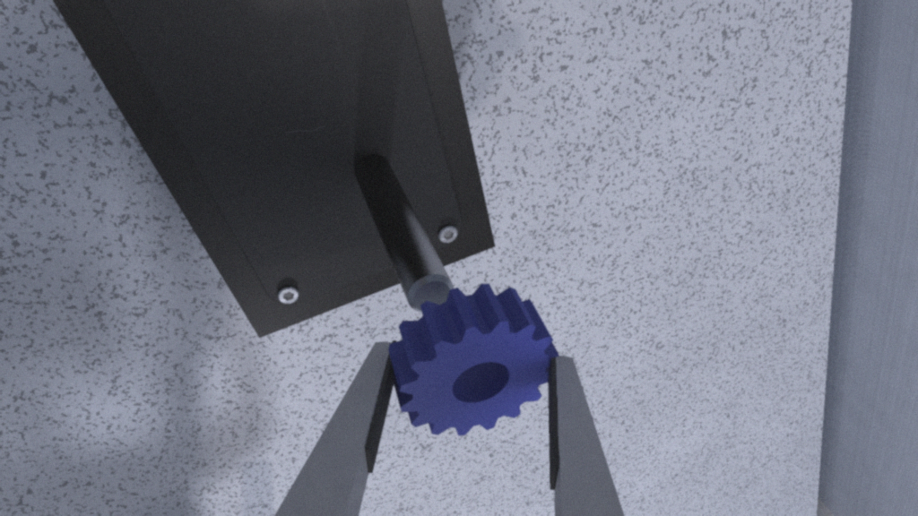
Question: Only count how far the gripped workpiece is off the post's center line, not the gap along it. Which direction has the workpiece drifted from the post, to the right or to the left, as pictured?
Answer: It has drifted to the right.
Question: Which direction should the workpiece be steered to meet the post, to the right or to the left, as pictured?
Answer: It should be steered to the left.
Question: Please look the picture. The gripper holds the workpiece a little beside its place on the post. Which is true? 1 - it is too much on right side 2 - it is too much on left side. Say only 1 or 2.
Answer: 1
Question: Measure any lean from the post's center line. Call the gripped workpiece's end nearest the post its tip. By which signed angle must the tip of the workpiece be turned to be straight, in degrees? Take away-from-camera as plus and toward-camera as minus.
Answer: +2.1°
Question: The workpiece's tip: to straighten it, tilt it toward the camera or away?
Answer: Away, by 2.1°.
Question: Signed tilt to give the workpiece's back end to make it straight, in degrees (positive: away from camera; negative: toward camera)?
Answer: -2.1°
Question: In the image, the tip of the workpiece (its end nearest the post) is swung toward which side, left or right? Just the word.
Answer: right
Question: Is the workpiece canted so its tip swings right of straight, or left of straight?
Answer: Right
